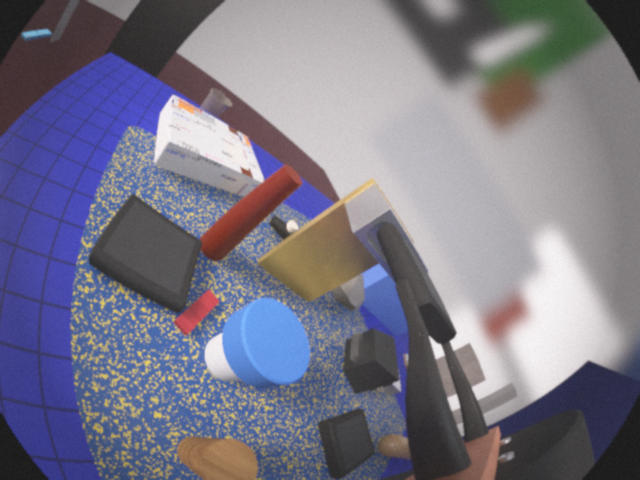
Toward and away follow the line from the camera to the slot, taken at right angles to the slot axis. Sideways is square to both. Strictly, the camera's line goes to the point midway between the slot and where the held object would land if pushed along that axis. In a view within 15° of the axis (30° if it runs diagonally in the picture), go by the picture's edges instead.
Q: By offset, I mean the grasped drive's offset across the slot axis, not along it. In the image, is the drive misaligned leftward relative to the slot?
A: No
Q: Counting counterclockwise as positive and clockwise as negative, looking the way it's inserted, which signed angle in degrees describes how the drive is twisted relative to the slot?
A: 3°
